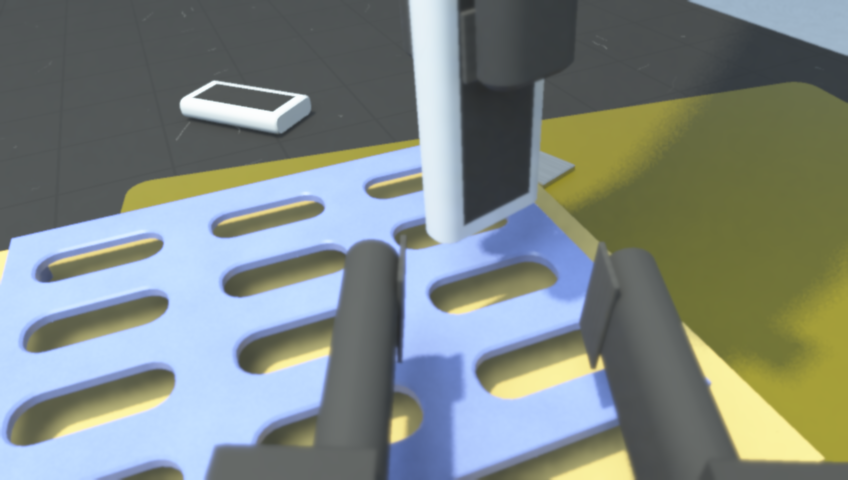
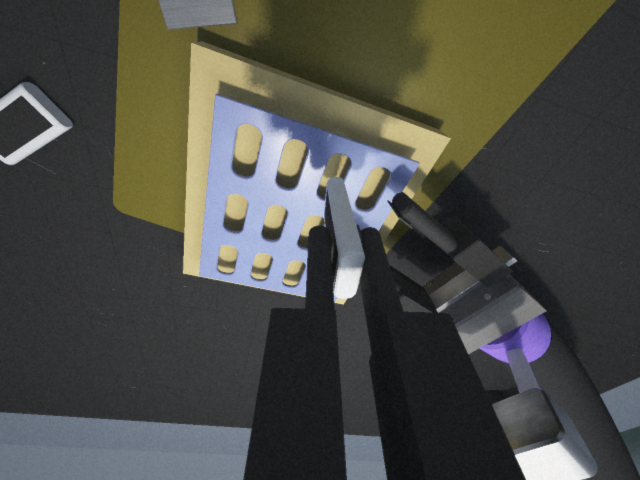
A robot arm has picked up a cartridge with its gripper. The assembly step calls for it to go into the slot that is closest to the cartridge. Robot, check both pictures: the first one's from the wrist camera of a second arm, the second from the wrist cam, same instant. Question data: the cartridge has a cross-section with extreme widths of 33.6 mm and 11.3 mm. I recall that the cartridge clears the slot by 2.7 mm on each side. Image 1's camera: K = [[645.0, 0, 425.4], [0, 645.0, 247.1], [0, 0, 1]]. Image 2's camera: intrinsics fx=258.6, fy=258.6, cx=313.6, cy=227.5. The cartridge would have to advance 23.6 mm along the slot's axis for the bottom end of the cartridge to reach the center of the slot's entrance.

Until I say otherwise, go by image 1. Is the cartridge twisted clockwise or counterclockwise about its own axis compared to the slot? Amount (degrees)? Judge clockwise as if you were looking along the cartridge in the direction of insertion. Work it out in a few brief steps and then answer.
Across its tip, its midline runs from (435, 239) to (527, 192)
Matched to the slot, that would run from (427, 230) to (536, 199)
So it's rolled about 15° counterclockwise
So: 15° counterclockwise

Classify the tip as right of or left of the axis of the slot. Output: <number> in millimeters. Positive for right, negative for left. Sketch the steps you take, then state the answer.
Tip at (483, 214), slot at (494, 281)
Gap along the axis ≈ 23.6 mm
Pushed straight in, it lands at (483, 282)
Its miss has a component of 10.7 px left
Scale that way ≈ 3.47 px/mm
Offset = 10.7 / 3.47 = 3.1 mm
So: -3.1

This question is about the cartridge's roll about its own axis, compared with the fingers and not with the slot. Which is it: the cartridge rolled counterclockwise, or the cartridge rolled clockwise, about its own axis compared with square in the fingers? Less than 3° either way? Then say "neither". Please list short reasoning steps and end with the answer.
Across its tip, its midline runs from (435, 239) to (527, 192)
Square in the fingers, that would run from (436, 239) to (526, 191)
So it's rolled about 1° clockwise
So: neither

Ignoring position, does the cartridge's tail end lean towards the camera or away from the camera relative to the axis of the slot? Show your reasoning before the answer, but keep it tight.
Tip at (483, 214)
30 mm back along its center line: (482, 113)
If it were straight, that would be at (483, 110)
The difference has a component of 2.5 px towards the camera
At about 1.81 px/mm, that's 2.5 / 1.81 = 1.4 mm
Its tail end leans asin(1.4 / 30) = 3° that way, so its tip points away from the camera
So: Towards
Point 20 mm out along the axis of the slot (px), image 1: (494, 224)
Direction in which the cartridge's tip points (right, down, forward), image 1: [0.06, 0.77, 0.63]
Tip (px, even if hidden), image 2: (333, 198)
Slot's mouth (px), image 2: (333, 179)
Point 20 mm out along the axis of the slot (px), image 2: (335, 192)
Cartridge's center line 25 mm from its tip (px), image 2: (337, 221)
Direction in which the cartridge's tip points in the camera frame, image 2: [-0.05, -0.63, 0.77]
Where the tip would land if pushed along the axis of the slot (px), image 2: (331, 182)
